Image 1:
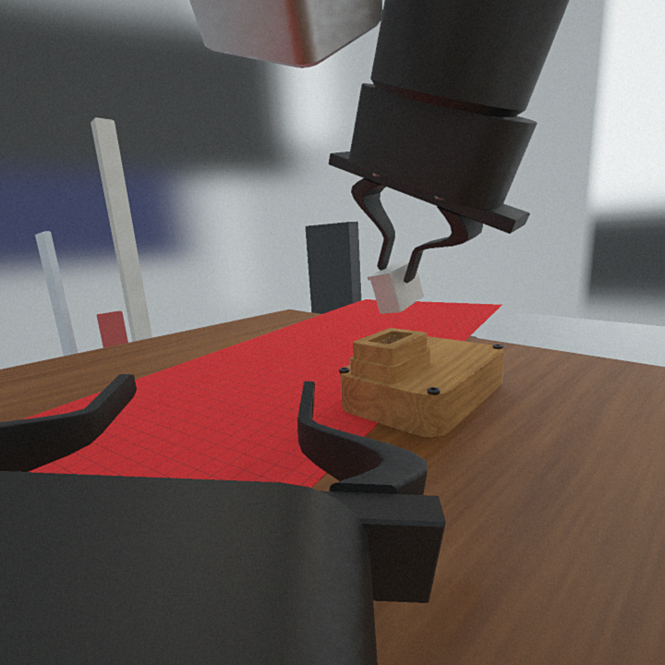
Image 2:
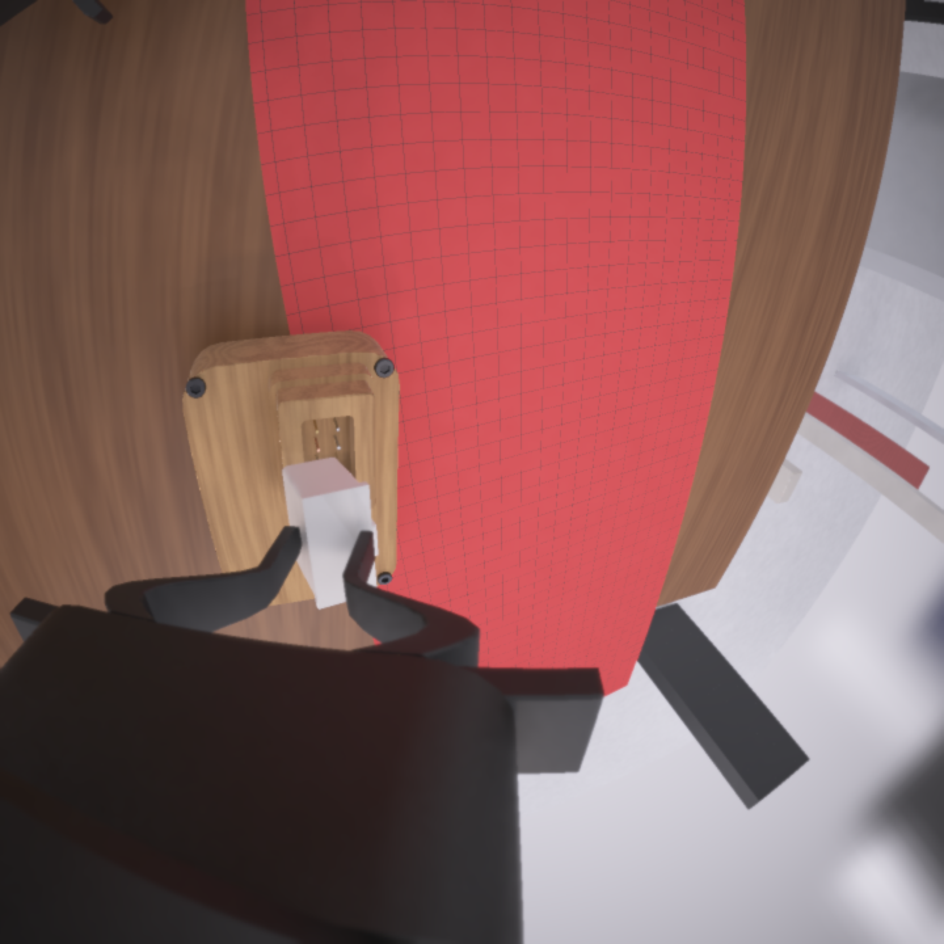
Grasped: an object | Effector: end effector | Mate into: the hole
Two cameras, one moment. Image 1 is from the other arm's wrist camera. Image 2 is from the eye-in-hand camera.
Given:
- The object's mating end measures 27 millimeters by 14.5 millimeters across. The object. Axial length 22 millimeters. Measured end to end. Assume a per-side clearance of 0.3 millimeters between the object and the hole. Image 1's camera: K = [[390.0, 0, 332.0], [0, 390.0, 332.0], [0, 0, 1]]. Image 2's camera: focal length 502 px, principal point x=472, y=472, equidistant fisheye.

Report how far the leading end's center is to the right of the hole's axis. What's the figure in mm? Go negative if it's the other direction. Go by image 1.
7

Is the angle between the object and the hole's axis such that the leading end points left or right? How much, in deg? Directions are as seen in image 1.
right, 14 degrees

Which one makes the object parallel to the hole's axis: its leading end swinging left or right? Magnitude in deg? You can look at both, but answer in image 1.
left, 14 degrees

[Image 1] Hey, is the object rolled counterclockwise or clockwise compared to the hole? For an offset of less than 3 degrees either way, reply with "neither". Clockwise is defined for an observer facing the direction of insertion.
neither

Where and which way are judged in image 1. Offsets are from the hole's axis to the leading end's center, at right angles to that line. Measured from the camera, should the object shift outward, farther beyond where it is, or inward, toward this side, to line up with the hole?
Outward

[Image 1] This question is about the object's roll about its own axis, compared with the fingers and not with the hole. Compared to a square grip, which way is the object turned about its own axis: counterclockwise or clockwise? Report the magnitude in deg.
0 degrees

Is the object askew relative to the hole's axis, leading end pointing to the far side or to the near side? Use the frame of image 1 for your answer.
far side

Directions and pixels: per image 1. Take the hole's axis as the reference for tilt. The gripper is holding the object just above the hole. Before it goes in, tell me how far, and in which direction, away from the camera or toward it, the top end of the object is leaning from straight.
4 degrees, toward the camera
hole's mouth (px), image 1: x=390, y=337
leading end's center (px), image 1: x=402, y=304
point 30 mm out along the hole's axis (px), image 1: x=389, y=286
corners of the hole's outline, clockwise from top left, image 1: x=366, y=341, x=392, y=330, x=413, y=333, x=388, y=344
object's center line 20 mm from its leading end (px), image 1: x=393, y=271
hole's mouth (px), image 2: x=329, y=460
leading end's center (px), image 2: x=314, y=509
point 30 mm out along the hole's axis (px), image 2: x=348, y=524
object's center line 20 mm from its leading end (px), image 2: x=339, y=545
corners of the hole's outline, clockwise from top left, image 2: x=300, y=421, x=354, y=415, x=356, y=495, x=308, y=502
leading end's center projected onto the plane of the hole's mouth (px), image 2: x=306, y=470
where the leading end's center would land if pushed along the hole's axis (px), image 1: x=403, y=337

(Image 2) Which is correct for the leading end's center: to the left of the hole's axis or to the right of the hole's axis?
left

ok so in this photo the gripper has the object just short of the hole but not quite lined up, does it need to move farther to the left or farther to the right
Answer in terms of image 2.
farther to the right

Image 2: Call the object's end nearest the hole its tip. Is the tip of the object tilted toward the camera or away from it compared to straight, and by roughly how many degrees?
Away from the camera, 9°

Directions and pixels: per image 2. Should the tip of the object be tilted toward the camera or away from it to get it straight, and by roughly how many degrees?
Toward the camera, 9°
